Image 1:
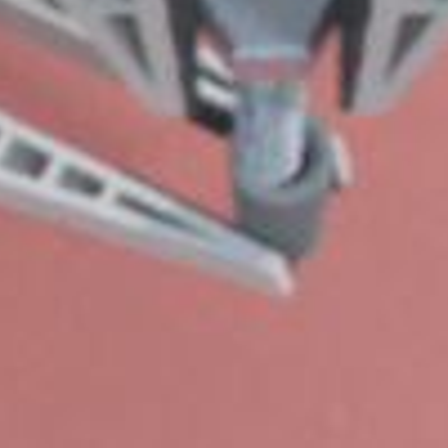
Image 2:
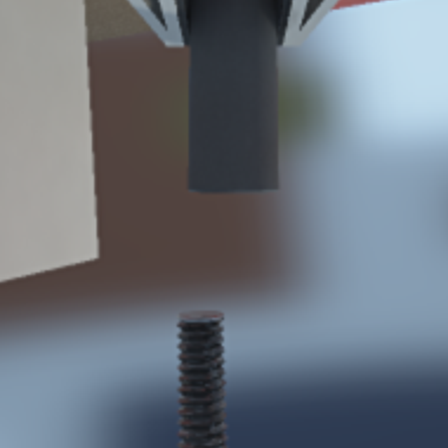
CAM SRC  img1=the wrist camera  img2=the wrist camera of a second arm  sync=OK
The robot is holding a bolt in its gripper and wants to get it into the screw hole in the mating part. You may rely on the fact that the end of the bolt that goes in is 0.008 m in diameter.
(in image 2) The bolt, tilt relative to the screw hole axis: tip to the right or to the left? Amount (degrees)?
2° left
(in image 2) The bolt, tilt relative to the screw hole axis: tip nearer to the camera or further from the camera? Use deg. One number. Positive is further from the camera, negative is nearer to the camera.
1
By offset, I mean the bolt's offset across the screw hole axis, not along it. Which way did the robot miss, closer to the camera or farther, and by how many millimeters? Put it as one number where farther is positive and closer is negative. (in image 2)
+1.2 mm
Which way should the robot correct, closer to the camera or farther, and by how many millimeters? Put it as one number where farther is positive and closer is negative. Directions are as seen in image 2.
-1.2 mm
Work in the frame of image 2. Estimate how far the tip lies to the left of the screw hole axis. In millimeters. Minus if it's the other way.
5.4
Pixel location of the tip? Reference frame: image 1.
x=269, y=156
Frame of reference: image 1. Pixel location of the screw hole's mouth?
x=281, y=152
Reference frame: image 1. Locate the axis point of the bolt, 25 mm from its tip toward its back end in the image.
x=269, y=95
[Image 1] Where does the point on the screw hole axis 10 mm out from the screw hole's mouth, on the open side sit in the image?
x=281, y=134
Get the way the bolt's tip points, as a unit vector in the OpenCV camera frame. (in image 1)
[0.00, 0.34, 0.94]
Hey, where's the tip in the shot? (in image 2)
x=200, y=313
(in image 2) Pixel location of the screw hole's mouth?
x=233, y=191
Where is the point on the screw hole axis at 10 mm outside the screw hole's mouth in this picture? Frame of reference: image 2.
x=233, y=253
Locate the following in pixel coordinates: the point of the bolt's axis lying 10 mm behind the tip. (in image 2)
x=201, y=379
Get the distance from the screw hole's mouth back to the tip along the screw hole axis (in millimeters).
19.5
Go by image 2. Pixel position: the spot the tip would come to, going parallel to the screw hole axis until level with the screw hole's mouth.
x=201, y=191
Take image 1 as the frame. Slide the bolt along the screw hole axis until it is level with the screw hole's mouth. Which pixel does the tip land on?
x=270, y=189
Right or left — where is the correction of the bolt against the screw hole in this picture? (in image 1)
Right
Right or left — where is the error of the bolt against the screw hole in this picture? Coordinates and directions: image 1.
Left
